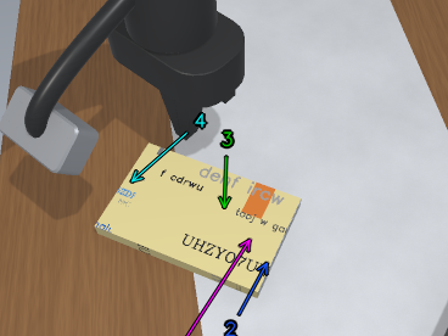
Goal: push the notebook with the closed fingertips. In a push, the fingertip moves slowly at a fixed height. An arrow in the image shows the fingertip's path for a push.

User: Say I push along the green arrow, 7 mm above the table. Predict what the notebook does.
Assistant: It slides, and turns clockwise by about 20° (seen from above).
